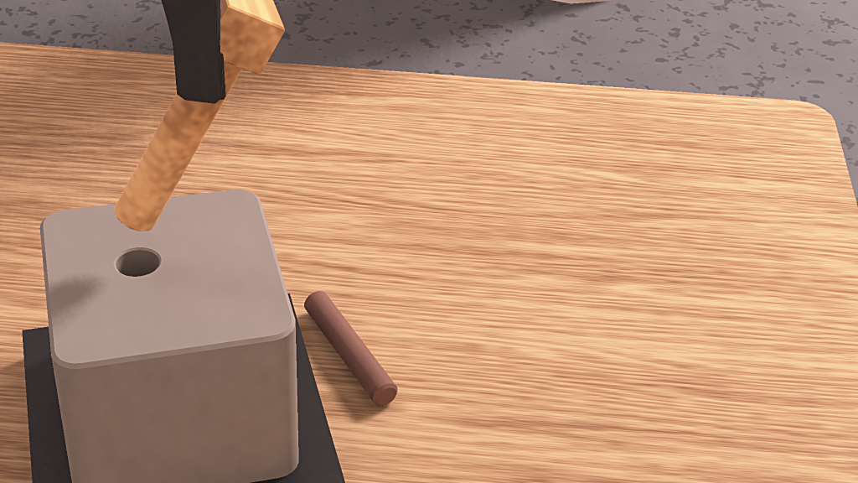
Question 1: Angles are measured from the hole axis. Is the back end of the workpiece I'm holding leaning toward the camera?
No.
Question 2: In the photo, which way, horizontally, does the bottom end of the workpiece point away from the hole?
Left
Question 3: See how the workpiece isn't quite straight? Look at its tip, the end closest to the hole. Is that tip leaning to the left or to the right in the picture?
Left
